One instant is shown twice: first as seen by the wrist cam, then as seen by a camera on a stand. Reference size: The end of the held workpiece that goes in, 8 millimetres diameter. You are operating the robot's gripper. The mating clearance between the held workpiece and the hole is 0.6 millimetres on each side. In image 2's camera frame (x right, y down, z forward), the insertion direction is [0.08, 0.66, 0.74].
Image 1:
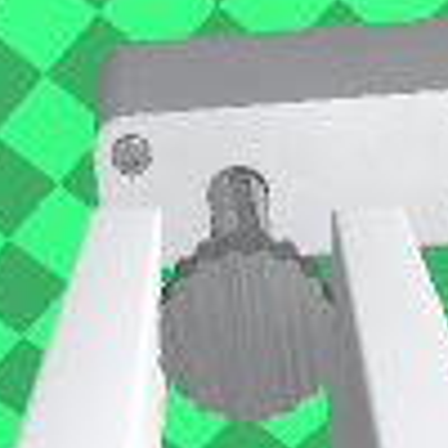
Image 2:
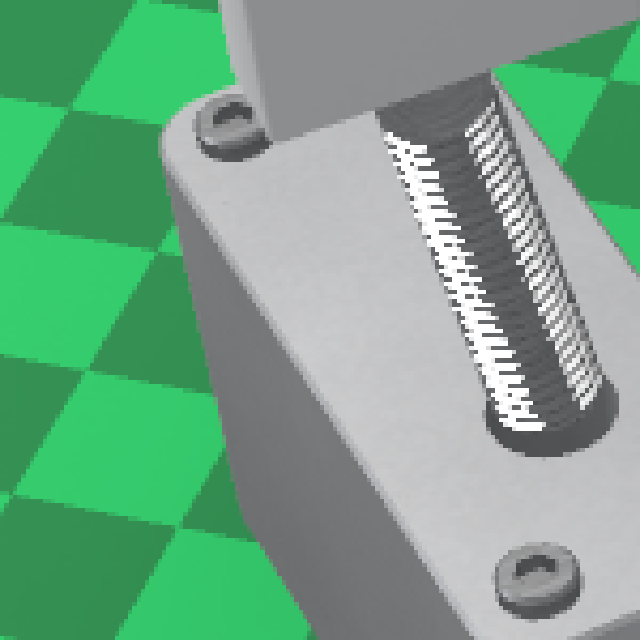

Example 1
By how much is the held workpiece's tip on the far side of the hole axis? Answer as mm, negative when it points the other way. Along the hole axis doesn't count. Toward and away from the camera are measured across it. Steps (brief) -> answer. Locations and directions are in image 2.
Image 2: tip at (547, 391), hole at (552, 409)
Image 1: tip at (238, 199), hole at (238, 195)
Let g be the gap along the axis, d the offset away from image 2's camera, and s the offset to the right in image 2
s ≈ -0.1 mm
In image 2 it looks 1.3 mm out along the axis: 0.72 g + 0.69 d = 1.3
In image 1 it looks 0.0 mm across the axis (right is positive): 0.92 d - 0.4 s = 0.0
Solving: g = 1.8 mm, d = 0.0 mm
Answer: 0.0

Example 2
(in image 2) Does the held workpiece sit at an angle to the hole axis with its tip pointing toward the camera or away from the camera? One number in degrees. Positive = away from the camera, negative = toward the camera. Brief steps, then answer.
Tip at (547, 391)
20 mm back along its center line: (472, 196)
If it were straight, that would be at (510, 168)
The difference has a component of 18.2 px toward the camera
At about 10.37 px/mm, that's 18.2 / 10.37 = 1.8 mm
Its rear end leans asin(1.8 / 20) = 5° that way, so its tip points away from the camera
Answer: 5

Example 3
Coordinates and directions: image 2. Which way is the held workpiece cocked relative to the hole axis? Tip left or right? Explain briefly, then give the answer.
Tip at (547, 391)
20 mm back along its center line: (472, 196)
If it were straight, that would be at (510, 168)
The difference has a component of 41.6 px left
At about 15.56 px/mm, that's 41.6 / 15.56 = 2.7 mm
Its rear end leans asin(2.7 / 20) = 8° that way, so its tip points right
Answer: Right
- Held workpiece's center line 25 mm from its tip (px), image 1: (242, 249)
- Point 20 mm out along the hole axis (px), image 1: (248, 254)
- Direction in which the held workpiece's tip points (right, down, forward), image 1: [-0.01, -0.33, 0.94]
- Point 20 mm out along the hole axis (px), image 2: (515, 188)
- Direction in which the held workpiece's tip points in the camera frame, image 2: [0.20, 0.57, 0.80]
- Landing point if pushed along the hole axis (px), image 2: (550, 409)
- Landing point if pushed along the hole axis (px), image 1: (238, 194)

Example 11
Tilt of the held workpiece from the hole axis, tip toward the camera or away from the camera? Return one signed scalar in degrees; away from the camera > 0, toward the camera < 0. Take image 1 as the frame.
9

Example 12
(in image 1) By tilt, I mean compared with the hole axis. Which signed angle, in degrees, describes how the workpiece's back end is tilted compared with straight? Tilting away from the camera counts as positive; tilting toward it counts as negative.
-9°
